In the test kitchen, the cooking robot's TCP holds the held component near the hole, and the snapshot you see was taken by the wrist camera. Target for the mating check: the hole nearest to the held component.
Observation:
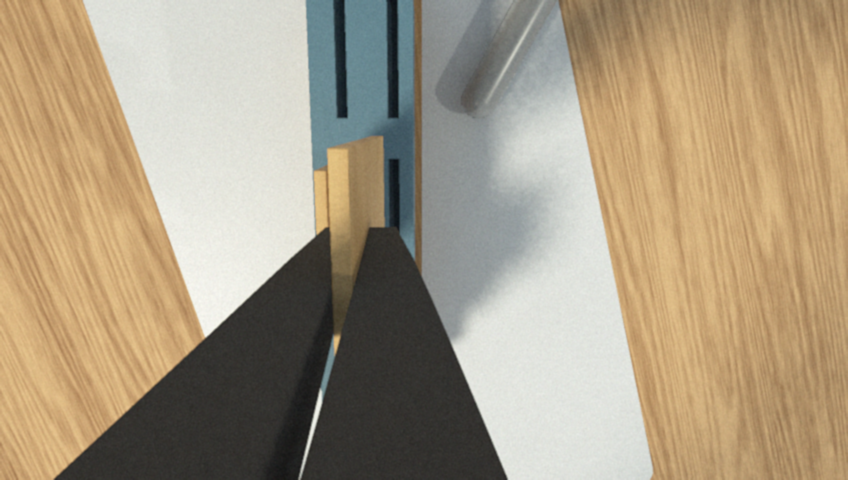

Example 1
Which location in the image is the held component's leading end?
[378, 206]
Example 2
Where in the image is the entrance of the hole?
[394, 217]
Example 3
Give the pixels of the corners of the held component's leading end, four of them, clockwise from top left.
[371, 136], [383, 136], [385, 273], [374, 273]
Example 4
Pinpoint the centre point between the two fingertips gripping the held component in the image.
[362, 238]
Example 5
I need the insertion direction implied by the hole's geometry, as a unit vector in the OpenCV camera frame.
[0.00, -0.21, 0.98]
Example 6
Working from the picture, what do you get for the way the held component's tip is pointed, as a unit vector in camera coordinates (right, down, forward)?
[0.00, -0.20, 0.98]
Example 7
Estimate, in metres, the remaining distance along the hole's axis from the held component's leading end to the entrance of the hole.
Can't tell exactly when looking along the axis: roughly 0.0320 to 0.0550 m. A look from the side would help.
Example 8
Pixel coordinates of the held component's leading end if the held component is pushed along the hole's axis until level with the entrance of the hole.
[385, 192]
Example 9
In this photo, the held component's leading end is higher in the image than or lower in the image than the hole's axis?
higher
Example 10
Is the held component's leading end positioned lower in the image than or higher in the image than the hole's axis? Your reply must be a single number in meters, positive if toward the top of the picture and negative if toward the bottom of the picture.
0.0098
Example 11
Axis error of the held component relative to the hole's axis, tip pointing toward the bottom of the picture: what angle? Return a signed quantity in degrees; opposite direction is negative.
0
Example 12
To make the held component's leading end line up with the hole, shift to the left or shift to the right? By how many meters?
right, 0.0032 m
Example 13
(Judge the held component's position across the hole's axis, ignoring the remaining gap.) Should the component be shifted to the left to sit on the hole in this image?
No
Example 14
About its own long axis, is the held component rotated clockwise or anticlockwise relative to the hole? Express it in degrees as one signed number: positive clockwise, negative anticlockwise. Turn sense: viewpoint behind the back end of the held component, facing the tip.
0
